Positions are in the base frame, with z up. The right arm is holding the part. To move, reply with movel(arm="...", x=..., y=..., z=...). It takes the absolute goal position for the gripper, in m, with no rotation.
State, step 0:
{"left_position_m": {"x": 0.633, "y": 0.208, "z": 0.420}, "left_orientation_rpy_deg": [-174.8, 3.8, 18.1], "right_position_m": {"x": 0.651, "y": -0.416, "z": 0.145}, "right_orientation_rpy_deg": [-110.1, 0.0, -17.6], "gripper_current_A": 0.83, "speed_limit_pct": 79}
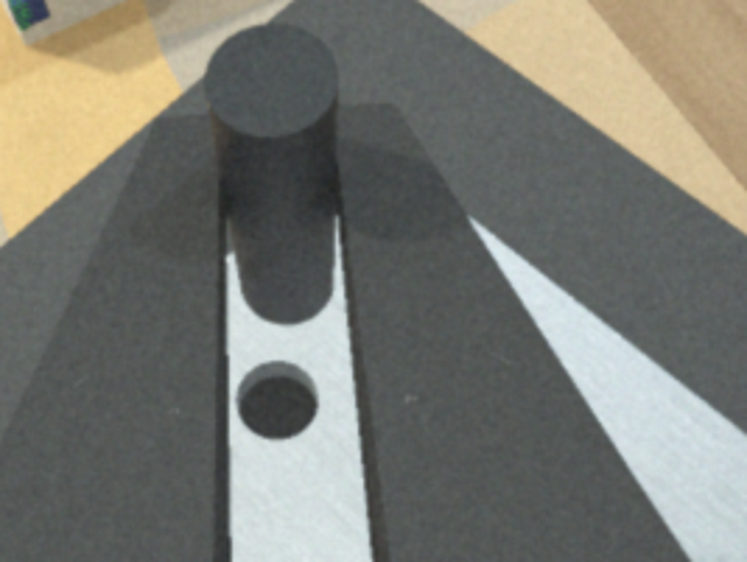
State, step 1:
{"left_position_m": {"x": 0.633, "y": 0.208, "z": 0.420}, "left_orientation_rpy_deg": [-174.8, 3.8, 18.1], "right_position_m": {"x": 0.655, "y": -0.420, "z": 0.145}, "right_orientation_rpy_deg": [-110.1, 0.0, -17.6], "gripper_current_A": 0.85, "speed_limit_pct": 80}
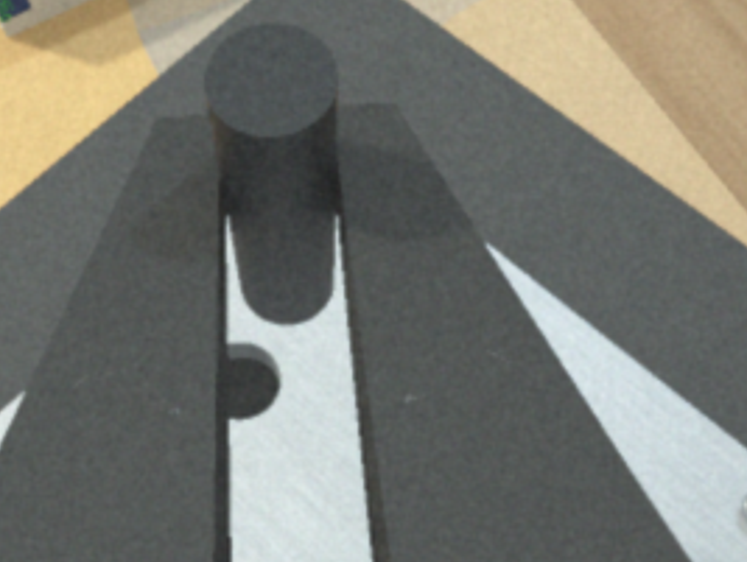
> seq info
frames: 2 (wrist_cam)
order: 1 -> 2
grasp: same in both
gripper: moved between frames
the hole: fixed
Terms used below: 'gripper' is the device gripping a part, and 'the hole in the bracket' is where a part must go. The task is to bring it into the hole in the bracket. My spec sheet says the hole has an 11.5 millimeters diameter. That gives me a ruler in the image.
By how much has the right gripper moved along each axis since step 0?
{"x": 0.004, "y": -0.004, "z": 0.000}
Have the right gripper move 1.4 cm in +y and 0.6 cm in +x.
movel(arm="right", x=0.661, y=-0.406, z=0.145)
